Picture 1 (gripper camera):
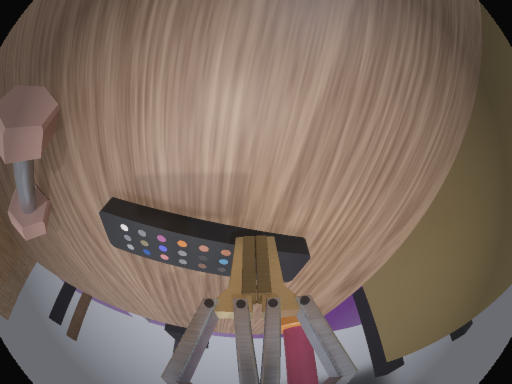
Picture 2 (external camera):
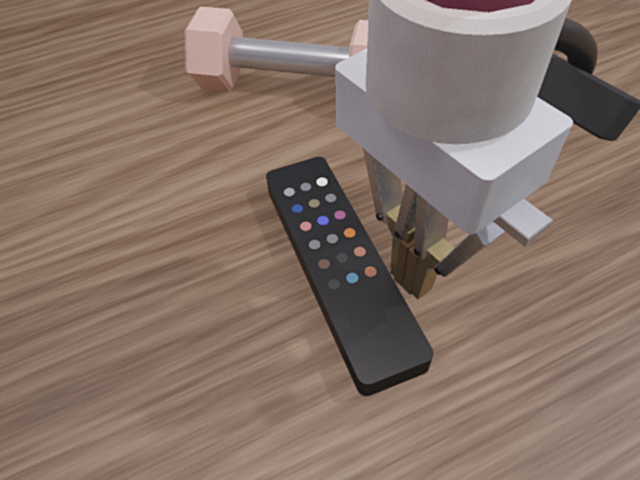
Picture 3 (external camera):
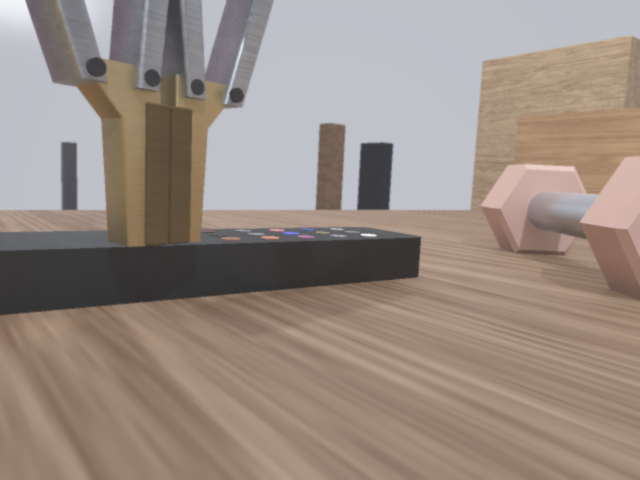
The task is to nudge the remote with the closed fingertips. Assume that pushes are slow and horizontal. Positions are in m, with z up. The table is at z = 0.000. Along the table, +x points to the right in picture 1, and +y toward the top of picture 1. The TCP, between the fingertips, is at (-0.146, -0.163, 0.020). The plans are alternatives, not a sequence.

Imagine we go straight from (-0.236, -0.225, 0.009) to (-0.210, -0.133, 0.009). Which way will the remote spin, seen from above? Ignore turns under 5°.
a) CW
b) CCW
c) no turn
a

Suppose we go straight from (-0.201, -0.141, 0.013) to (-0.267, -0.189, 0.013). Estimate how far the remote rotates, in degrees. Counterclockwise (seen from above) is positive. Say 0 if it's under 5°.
27

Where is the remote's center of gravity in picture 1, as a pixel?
(199, 247)

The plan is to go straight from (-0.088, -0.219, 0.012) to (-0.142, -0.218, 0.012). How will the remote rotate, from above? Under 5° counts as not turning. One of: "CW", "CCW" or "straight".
CW

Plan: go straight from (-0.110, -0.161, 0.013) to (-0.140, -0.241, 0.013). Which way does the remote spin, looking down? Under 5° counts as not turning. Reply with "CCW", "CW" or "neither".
CW
